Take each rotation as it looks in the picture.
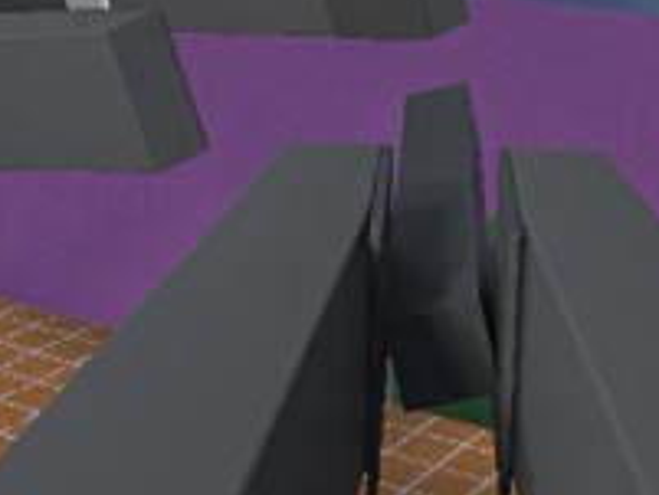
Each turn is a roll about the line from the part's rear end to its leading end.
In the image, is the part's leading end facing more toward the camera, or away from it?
away

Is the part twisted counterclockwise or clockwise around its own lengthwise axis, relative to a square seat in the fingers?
counterclockwise
